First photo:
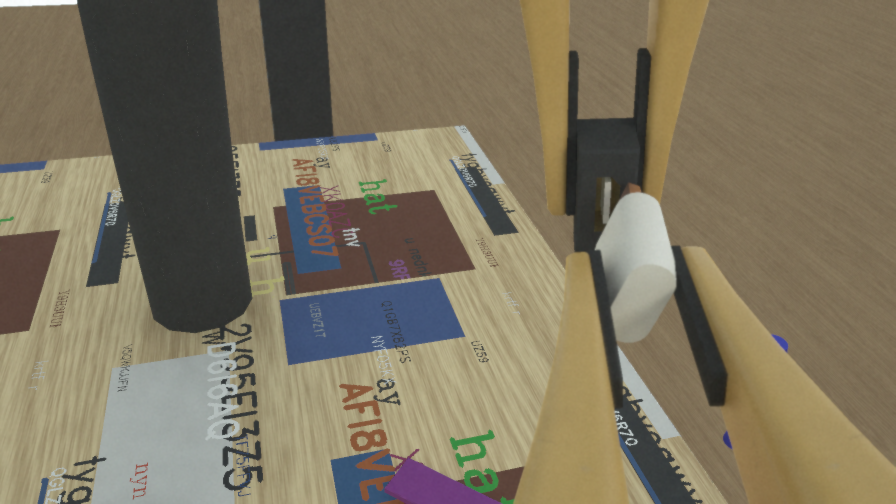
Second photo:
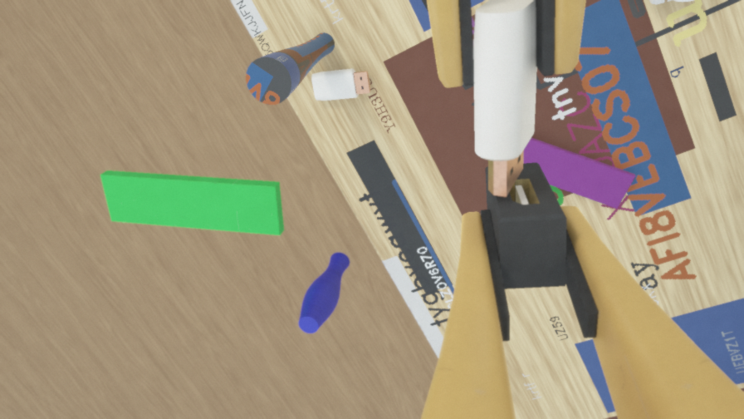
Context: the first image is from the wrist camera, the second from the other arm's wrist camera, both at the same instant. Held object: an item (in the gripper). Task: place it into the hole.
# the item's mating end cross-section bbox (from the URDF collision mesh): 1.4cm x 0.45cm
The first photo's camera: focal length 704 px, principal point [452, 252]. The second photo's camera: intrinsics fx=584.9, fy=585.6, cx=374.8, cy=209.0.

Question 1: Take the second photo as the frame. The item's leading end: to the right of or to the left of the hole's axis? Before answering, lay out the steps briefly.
Tip at [504, 181], hole at [521, 191]
Gap along the axis ≈ 2.4 mm
Pushed straight in, it lands at [505, 192]
Its miss has a component of 16.7 px to the left
Scale that way ≈ 4.7 px/mm
Offset = 16.7 / 4.7 = 3.6 mm
Answer: Left
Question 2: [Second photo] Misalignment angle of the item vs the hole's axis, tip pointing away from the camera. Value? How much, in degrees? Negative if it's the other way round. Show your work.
Tip at [504, 181]
30 mm back along its center line: [506, 42]
If it were straight, that would be at [500, 39]
The difference has a component of 2.3 px nearer to the camera
At about 0.72 px/mm, that's 2.3 / 0.72 = 3.2 mm
Its tail end leans asin(3.2 / 30) = 6° that way, so its tip points further from the camera
Answer: 6
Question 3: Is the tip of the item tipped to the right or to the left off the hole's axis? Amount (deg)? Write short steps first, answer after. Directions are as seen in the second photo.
Tip at [504, 181]
30 mm back along its center line: [506, 42]
If it were straight, that would be at [500, 39]
The difference has a component of 6.1 px to the right
At about 5.25 px/mm, that's 6.1 / 5.25 = 1.2 mm
Its tail end leans asin(1.2 / 30) = 2° that way, so its tip points to the left
Answer: 2 deg left
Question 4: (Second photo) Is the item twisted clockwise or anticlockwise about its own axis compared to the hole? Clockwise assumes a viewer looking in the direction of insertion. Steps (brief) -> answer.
Across its tip, its midline runs from [494, 180] to [515, 182]
Matched to the hole, that would run from [494, 182] to [515, 181]
So it's rolled about 22° clockwise
Answer: Clockwise
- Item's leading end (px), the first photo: [623, 211]
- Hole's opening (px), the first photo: [607, 205]
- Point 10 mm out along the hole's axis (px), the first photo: [610, 229]
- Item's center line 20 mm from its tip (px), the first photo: [631, 256]
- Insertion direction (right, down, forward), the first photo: [0.10, -0.59, 0.80]
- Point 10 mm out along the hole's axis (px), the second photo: [521, 147]
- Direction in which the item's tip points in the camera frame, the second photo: [0.09, 0.87, 0.48]
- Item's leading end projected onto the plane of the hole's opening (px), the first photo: [622, 205]
